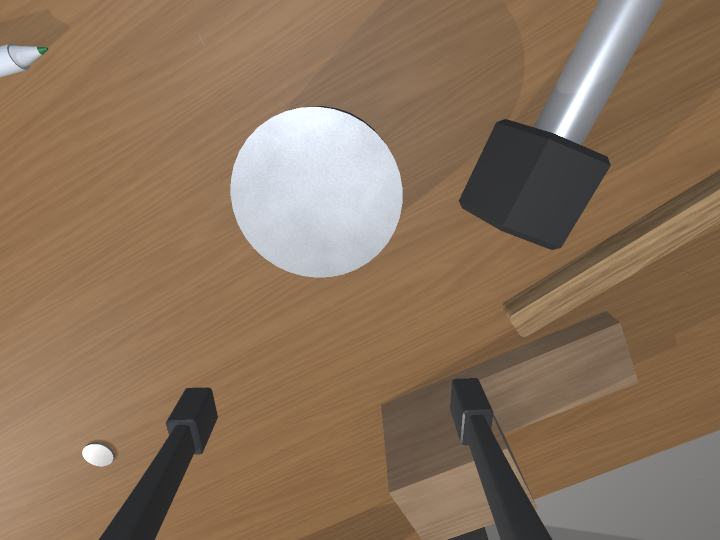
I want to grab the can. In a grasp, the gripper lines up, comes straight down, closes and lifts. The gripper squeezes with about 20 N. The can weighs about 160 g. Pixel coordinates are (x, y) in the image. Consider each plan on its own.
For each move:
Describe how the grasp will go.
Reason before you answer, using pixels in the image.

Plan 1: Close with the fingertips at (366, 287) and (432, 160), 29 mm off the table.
Way in: clear.
The fingers overlap it by 6 mm from their tips.
They meet a corner or a slope.
That's too steep for friction to hold.
Answer: It slips out as the fingers close.

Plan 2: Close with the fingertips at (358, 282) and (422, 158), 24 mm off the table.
Way in: clear.
The fingers overlap it by 11 mm from their tips.
They only catch its edge, so the first finger pushes it aside.
Answer: A finger catches its edge, and pushes it aside.
